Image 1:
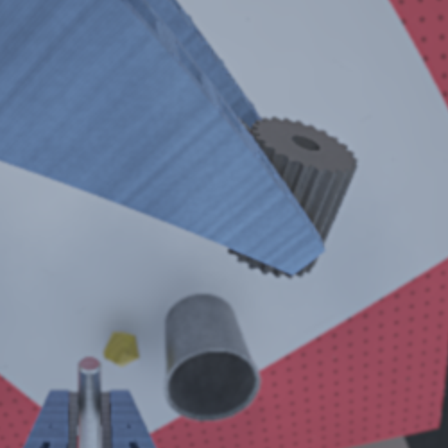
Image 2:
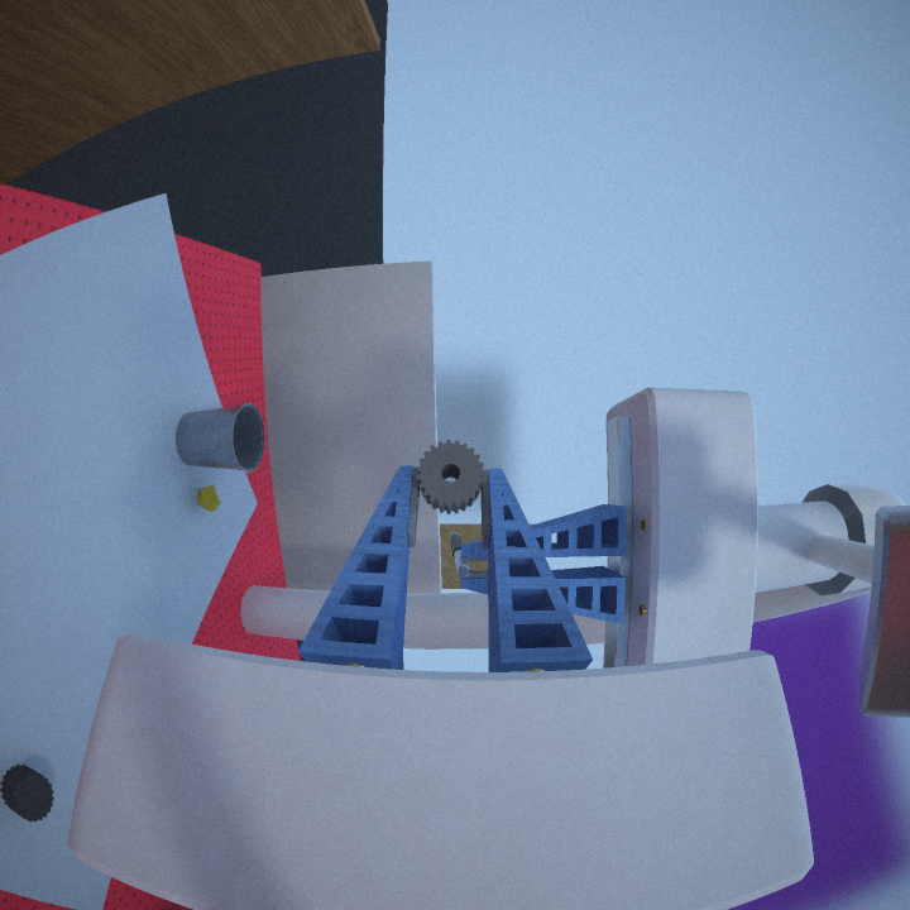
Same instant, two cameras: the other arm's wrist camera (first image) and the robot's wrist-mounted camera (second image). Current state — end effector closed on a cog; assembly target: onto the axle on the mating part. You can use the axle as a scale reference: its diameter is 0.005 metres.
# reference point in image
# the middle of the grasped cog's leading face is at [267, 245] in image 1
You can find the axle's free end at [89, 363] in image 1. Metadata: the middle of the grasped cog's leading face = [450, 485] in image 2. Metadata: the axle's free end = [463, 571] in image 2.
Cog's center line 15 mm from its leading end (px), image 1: [292, 179]
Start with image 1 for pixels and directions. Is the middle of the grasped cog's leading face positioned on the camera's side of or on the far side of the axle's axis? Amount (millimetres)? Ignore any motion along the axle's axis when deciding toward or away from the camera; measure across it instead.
10.8 mm to the far side
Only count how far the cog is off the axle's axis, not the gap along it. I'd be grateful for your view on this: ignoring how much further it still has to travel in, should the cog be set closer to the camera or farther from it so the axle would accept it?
closer
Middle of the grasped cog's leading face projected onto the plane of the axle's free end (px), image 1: [245, 346]
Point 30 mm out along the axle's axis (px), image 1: [89, 245]
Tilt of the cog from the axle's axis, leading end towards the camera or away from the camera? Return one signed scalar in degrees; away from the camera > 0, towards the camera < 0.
-2.1
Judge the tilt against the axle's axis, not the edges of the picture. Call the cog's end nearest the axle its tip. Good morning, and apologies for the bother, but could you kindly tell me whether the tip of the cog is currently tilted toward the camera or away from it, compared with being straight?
Toward
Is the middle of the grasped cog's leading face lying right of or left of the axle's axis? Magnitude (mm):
32.2 mm right
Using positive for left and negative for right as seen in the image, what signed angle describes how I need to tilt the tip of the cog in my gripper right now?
-8.3°
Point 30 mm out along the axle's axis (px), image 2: [467, 587]
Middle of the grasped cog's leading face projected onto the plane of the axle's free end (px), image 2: [449, 485]
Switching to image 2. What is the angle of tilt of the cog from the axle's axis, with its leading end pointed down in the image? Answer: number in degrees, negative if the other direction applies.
8.5
